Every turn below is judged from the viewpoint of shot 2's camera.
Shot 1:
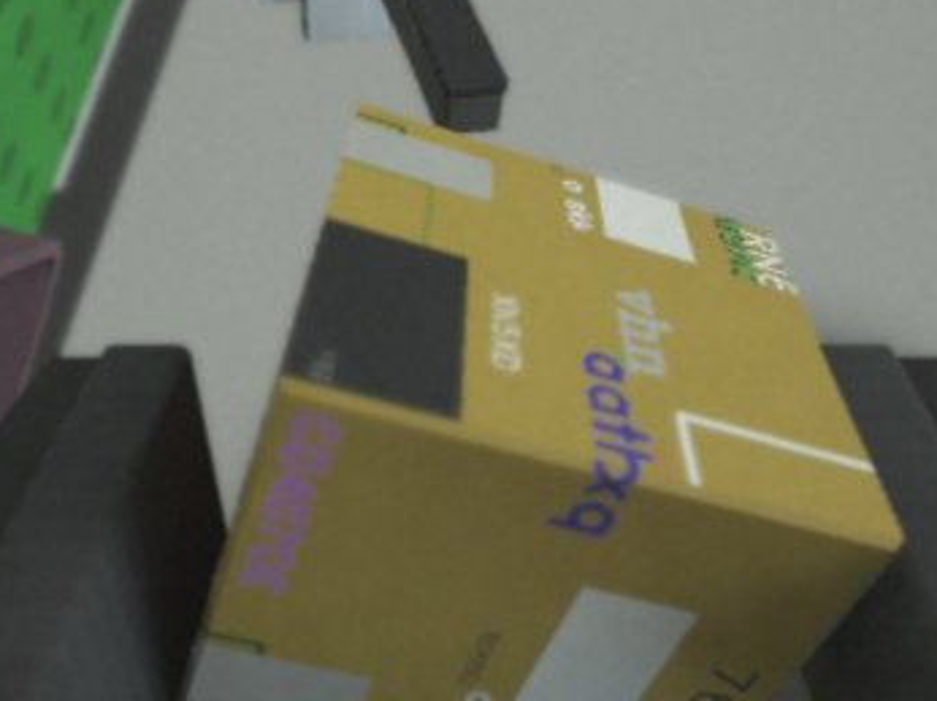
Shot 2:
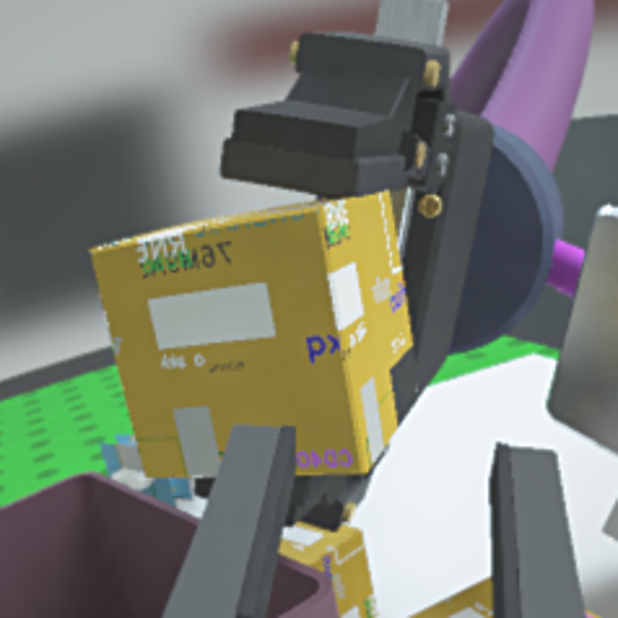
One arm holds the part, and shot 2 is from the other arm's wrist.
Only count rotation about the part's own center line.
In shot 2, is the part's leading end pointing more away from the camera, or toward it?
toward
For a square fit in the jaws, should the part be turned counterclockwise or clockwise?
clockwise
